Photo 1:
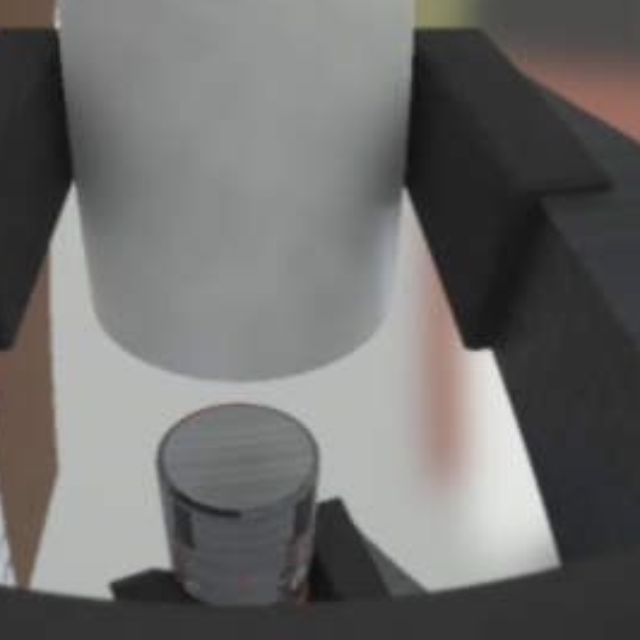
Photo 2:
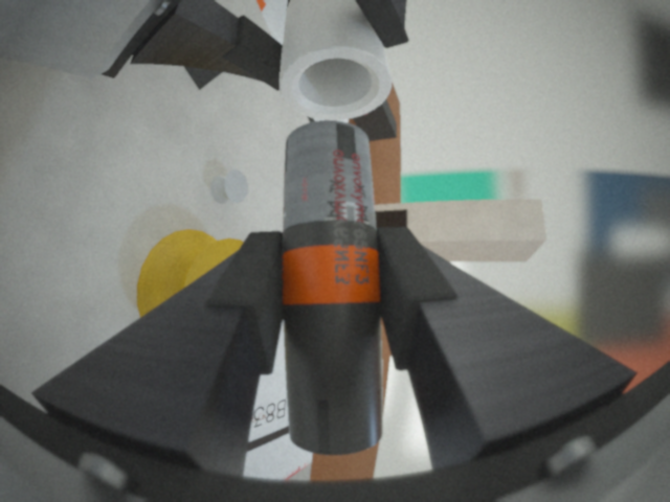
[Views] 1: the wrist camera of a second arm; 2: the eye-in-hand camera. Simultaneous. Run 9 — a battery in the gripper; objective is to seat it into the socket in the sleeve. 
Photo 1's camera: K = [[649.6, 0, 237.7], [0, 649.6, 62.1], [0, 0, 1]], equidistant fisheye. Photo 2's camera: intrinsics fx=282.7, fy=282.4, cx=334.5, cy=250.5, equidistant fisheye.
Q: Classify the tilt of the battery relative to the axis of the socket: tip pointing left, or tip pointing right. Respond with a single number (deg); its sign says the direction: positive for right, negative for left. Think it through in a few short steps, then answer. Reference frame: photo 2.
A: Tip at (326, 143)
50 mm back along its center line: (333, 352)
If it were straight, that would be at (337, 351)
The difference has a component of 4.5 px left
At about 4.6 px/mm, that's 4.5 / 4.6 = 1.0 mm
Its back end leans asin(1.0 / 50) = 1° that way, so its tip points right
Answer: 1

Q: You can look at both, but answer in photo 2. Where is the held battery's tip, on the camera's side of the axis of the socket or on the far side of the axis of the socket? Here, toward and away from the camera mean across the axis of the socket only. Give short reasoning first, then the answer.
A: Photo 2: tip at (326, 143), socket at (335, 88)
Photo 1: tip at (238, 454), socket at (242, 284)
Let g be the gap along the axis, d the offset away from photo 2's camera, and s the offset to the right in photo 2
s ≈ -3.5 mm
In photo 2 it looks 13.9 mm out along the axis: 0.73 g + 0.68 d + 0.02 s = 13.9
In photo 1 it looks 22.6 mm out along the axis: 0.83 g - 0.51 d - 0.25 s = 22.6
Solving: g = 23.4 mm, d = -4.6 mm
Answer: Camera's side

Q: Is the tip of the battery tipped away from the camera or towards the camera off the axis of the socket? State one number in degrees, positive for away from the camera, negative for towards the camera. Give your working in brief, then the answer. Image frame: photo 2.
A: If it were straight, the battery would be seen about 58° from end-on
It's seen about 57° from end-on
Its back end leans 58 - 57 = 1° towards the camera, so its tip points away from the camera
Answer: 1
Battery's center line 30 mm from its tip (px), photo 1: (240, 572)
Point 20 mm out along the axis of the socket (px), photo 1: (245, 405)
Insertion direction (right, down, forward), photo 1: [-0.02, -0.97, -0.25]
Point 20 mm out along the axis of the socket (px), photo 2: (339, 141)
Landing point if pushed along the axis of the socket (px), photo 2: (323, 79)
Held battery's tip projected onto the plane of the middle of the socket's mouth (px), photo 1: (233, 313)

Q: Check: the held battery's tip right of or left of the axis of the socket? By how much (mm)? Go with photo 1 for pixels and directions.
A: Left, 1.1 mm

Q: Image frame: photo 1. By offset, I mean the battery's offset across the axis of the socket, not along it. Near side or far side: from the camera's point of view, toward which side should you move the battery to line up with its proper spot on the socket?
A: Far side

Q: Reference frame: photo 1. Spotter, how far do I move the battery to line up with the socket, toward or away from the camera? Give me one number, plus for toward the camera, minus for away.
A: -5.7 mm
